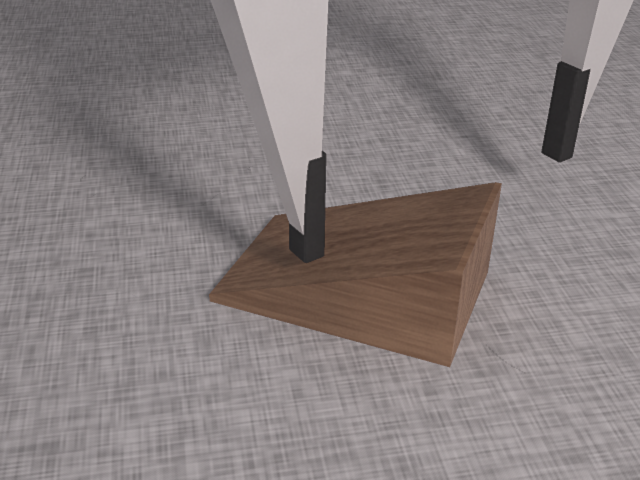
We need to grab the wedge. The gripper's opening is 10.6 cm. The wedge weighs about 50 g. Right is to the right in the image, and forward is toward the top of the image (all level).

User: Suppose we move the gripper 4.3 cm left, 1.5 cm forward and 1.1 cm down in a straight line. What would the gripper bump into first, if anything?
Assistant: Nothing
